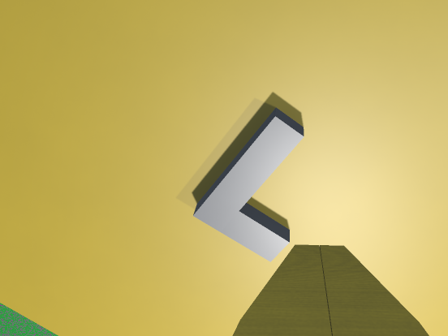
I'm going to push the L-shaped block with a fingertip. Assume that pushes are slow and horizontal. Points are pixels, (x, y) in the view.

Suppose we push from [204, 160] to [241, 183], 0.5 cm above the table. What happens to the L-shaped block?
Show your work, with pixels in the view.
In the view, it goes mostly right.
The center of mass is at [250, 192].
The push's line passes through the center of mass.
Pushing right, through the center of mass, slides it with almost no turn.
Answer: It slides along with almost no turn.
